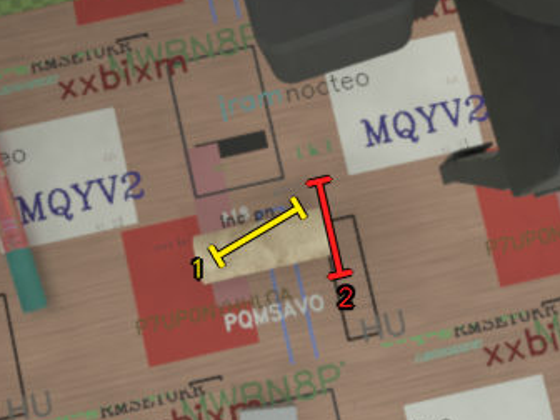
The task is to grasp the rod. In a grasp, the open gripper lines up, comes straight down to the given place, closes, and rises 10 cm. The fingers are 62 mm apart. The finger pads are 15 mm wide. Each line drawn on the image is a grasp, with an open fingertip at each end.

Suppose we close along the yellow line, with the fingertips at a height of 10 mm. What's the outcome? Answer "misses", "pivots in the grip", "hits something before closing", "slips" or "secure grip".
hits something before closing
